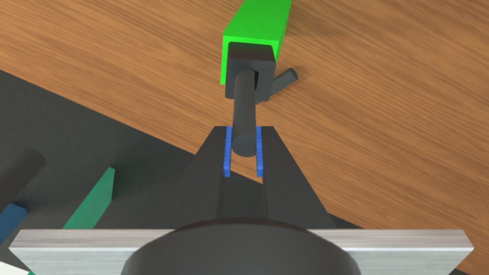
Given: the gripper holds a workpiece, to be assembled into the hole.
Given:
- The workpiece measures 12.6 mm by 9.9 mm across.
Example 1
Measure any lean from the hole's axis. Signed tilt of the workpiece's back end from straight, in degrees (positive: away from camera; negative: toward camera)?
-3°
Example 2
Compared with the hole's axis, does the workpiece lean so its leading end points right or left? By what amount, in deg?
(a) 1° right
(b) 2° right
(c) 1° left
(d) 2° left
b
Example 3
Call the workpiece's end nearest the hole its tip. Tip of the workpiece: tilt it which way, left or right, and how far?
2° to the left
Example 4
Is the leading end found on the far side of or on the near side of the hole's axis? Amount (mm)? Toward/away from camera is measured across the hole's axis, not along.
Near side, 1 mm
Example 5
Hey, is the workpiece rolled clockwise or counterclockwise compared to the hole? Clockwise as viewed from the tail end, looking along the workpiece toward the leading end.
Counterclockwise
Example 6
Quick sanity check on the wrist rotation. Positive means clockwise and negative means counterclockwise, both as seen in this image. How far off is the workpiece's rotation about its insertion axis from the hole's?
-6°
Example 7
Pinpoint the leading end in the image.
(247, 80)
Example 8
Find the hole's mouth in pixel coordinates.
(249, 81)
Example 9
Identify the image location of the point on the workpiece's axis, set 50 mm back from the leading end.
(247, 142)
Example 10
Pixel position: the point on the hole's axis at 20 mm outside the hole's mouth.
(251, 103)
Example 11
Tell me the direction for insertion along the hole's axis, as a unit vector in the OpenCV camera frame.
[-0.04, -0.68, 0.73]
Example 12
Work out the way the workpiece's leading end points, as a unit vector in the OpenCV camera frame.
[0.00, -0.65, 0.76]
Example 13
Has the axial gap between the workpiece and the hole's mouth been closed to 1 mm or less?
Yes
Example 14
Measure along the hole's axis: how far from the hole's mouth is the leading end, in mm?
1 mm
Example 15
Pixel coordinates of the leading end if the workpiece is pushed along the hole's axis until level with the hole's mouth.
(247, 79)
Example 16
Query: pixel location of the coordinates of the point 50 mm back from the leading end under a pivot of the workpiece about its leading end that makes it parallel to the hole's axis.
(251, 146)
